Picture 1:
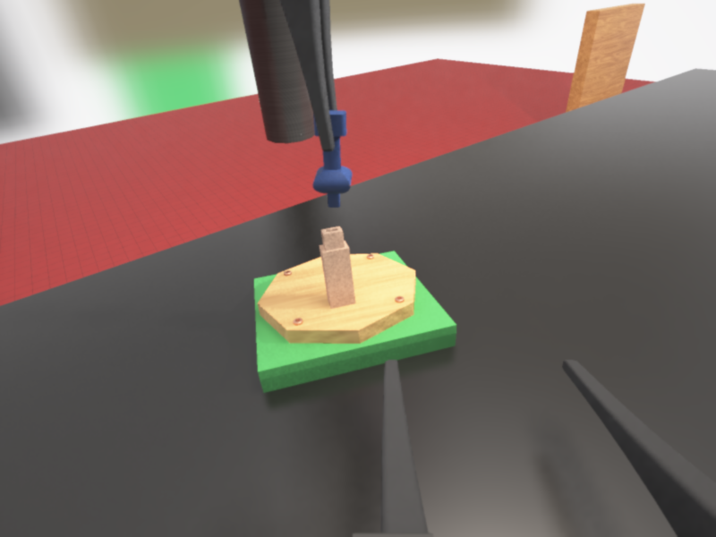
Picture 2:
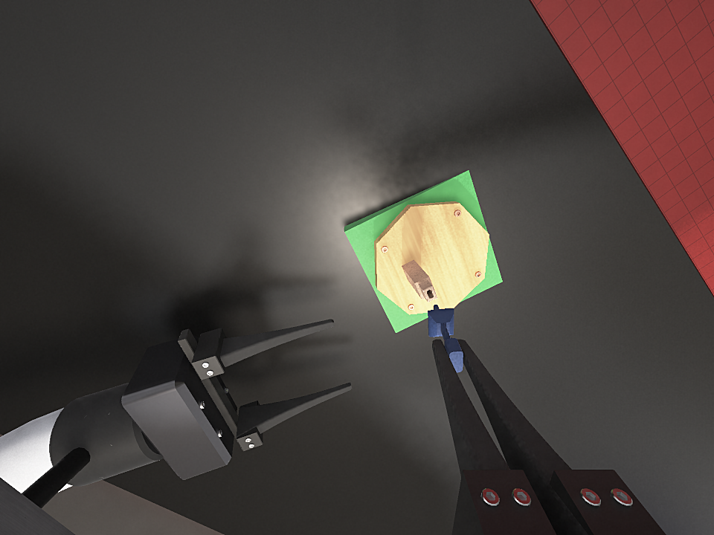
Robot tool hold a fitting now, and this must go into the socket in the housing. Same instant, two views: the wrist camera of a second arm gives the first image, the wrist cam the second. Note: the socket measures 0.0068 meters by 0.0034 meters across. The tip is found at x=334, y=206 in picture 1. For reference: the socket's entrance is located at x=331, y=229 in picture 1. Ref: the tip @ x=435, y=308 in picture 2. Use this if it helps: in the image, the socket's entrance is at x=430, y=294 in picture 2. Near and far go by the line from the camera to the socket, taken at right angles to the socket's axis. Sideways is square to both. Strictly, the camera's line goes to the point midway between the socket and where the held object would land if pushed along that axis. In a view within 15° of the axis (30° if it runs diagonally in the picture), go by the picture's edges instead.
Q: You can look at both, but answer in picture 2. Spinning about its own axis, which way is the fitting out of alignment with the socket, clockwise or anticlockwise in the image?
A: It's out clockwise.
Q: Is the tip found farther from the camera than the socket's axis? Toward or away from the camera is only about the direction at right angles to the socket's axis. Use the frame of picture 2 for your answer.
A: Yes
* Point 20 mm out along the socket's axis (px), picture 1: x=326, y=194
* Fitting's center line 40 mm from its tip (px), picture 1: x=330, y=129
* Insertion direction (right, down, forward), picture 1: [0.10, 0.90, 0.43]
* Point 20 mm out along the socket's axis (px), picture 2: x=441, y=308
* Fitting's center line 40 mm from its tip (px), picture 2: x=452, y=351
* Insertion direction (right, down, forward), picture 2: [-0.14, -0.36, 0.92]
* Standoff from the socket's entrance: 13.8 mm
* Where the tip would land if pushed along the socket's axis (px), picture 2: x=428, y=299
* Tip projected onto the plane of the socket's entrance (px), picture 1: x=337, y=230
